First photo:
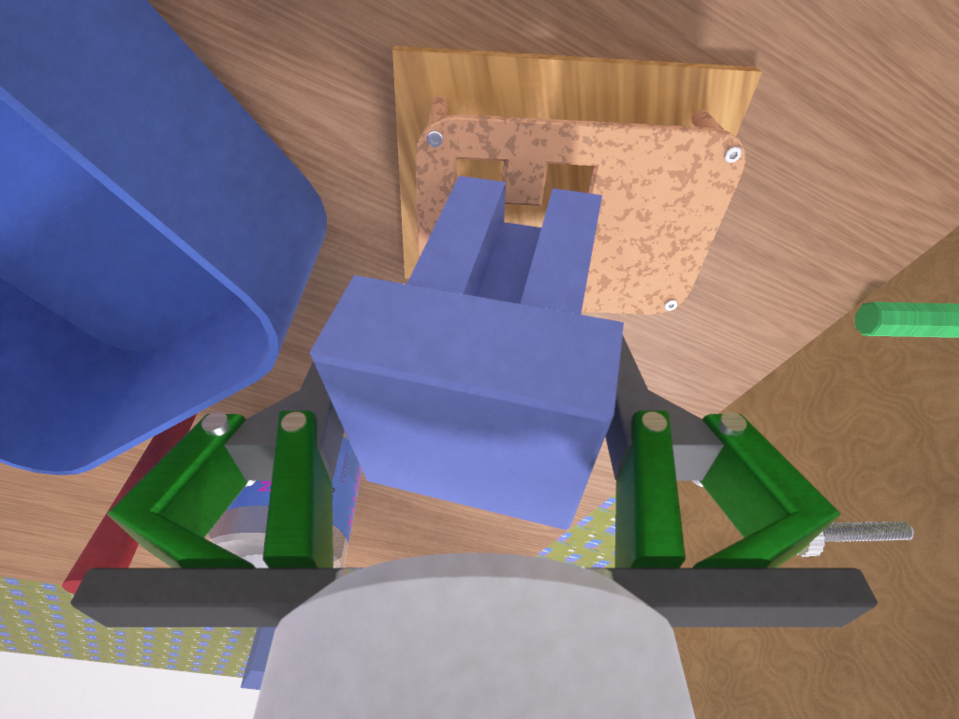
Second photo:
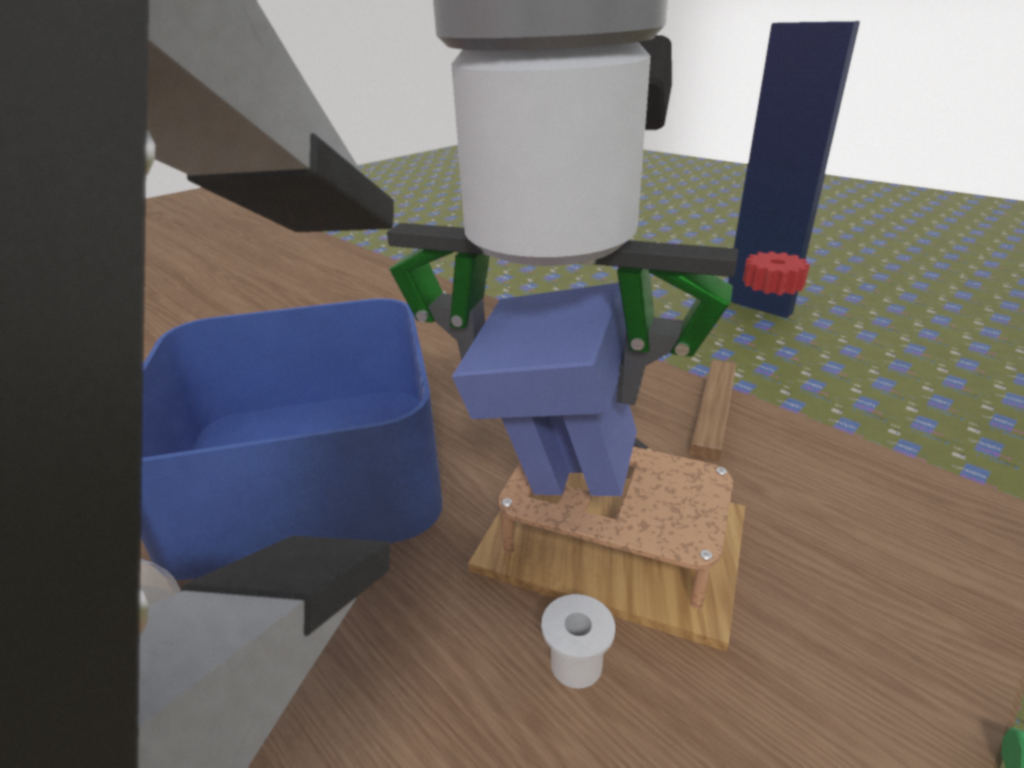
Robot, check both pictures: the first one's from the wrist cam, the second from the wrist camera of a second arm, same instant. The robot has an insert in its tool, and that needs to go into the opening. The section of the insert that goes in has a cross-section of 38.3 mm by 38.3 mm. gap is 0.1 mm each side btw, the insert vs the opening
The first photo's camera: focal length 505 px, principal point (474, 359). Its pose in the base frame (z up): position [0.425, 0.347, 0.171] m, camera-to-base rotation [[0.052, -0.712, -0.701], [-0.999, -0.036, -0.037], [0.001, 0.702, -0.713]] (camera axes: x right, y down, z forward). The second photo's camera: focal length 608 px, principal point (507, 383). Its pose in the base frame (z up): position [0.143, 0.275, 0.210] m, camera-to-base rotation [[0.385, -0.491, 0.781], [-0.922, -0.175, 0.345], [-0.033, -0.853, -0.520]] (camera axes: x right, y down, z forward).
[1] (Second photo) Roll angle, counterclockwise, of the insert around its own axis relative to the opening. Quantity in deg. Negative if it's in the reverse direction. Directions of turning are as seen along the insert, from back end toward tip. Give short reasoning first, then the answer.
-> Across its tip, its midline runs from (548, 464) to (627, 463)
Matched to the opening, that would run from (549, 462) to (627, 465)
So it's rolled about 3° counterclockwise
Final answer: 3

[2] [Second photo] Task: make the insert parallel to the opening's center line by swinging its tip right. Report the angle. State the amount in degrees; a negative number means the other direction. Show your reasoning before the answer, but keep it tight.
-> Tip at (587, 464)
50 mm back along its center line: (555, 373)
If it were straight, that would be at (591, 364)
The difference has a component of 35.3 px left
At about 2.55 px/mm, that's 35.3 / 2.55 = 13.8 mm
Its back end leans asin(13.8 / 50) = 16° that way, so its tip points right
Final answer: -16

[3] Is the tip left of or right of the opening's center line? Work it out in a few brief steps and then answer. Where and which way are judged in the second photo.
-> Tip at (587, 464), opening at (583, 478)
Gap along the axis ≈ 8.4 mm
Pushed straight in, it lands at (586, 478)
Its miss has a component of 2.9 px right
Scale that way ≈ 2.27 px/mm
Offset = 2.9 / 2.27 = 1.3 mm
Final answer: right
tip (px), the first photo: (525, 240)
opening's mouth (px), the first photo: (518, 225)
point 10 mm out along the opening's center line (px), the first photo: (521, 243)
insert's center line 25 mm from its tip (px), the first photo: (506, 300)
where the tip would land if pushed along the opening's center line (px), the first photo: (523, 226)
